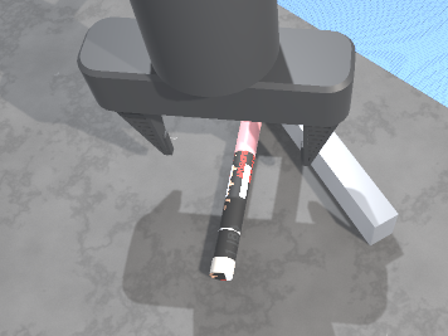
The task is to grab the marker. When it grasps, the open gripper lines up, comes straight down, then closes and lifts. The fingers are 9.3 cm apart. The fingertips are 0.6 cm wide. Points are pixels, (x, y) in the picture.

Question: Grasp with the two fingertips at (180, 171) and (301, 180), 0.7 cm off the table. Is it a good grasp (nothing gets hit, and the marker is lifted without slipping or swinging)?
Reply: Yes.
